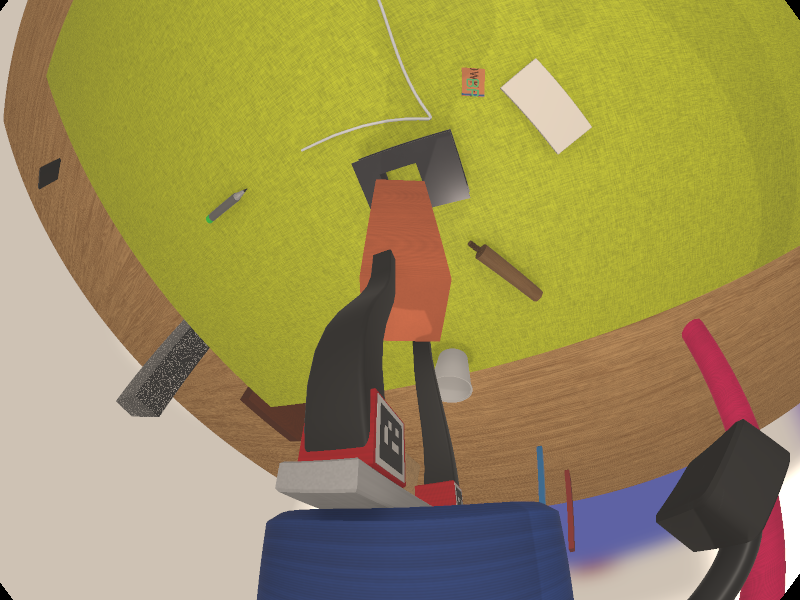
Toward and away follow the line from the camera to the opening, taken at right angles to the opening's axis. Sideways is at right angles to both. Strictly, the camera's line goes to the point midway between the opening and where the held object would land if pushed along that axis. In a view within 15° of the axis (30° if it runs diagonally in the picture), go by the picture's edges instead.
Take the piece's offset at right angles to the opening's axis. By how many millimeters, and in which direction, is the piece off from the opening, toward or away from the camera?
5 mm toward the camera
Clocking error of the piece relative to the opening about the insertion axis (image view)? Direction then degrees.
CW 22.9 deg
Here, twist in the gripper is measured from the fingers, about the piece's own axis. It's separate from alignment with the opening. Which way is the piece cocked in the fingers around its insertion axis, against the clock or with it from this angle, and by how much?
With the clock, 22.9°
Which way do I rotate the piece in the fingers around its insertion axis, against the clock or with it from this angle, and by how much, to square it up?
Against the clock, 22.9°
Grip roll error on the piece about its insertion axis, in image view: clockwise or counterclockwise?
clockwise
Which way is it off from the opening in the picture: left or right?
Right
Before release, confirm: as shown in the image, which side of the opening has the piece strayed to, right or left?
Right
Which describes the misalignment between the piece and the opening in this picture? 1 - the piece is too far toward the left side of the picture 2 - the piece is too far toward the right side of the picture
2
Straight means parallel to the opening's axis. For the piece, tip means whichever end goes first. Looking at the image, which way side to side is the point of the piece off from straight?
Left
